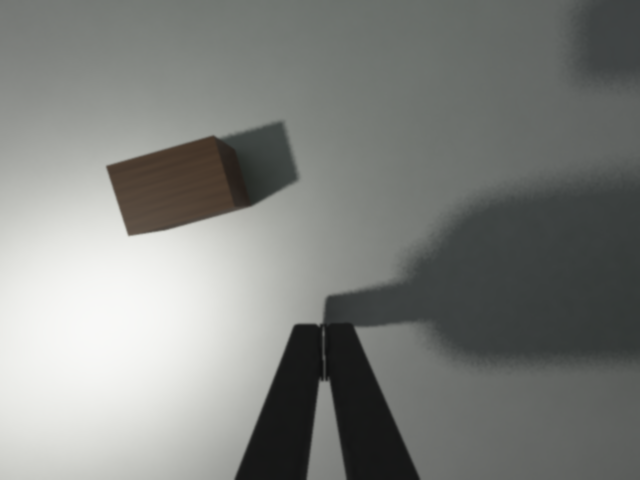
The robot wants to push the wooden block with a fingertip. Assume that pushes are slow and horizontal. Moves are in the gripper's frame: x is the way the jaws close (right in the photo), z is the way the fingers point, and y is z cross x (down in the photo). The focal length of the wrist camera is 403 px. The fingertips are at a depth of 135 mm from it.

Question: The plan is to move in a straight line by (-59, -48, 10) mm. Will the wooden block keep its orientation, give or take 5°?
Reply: No
